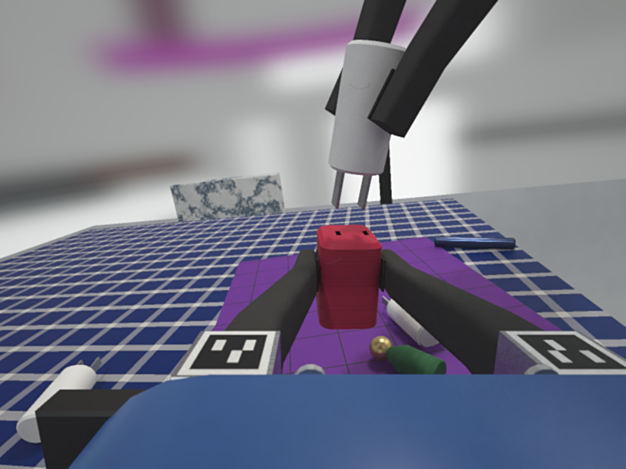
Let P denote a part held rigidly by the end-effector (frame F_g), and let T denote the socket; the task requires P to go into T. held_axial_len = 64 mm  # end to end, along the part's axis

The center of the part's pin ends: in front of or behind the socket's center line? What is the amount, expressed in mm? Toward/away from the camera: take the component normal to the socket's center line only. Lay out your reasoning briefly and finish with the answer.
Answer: Leading end at (348, 206), socket at (351, 232)
Gap along the axis ≈ 12.4 mm
Pushed straight in, it lands at (347, 233)
Its miss has a component of 0.2 px toward the viewer
Scale that way ≈ 0.6 px/mm
Offset = 0.2 / 0.6 = 0.3 mm
So: In front, 0.3 mm

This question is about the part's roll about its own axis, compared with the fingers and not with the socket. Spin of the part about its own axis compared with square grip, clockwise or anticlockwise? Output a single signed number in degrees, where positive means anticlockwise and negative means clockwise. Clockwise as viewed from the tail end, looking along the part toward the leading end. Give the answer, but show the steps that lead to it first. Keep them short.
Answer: Across its leading end, its midline runs from (333, 206) to (362, 207)
Square in the fingers, that would run from (335, 207) to (360, 205)
So it's rolled about 16° clockwise
So: -16

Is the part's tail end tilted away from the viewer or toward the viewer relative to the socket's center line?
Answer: Toward

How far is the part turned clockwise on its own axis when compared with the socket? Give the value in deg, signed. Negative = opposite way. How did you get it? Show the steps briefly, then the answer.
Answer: Across its leading end, its midline runs from (333, 206) to (362, 207)
Matched to the socket, that would run from (332, 204) to (363, 208)
So it's rolled about 12° anticlockwise
So: -12

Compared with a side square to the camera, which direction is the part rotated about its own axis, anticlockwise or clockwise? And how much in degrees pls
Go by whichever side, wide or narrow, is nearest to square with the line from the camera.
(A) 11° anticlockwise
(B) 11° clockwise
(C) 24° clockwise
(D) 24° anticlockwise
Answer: D

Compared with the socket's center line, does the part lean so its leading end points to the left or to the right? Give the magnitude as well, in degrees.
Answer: Left, 8°

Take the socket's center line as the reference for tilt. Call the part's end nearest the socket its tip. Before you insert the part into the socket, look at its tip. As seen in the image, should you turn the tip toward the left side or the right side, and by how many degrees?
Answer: The right side, 8 degrees
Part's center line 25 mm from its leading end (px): (358, 150)
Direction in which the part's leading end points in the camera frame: [-0.13, 0.90, 0.41]
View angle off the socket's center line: 74°
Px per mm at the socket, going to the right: 2.2
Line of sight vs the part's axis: 72°
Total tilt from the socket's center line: 10°
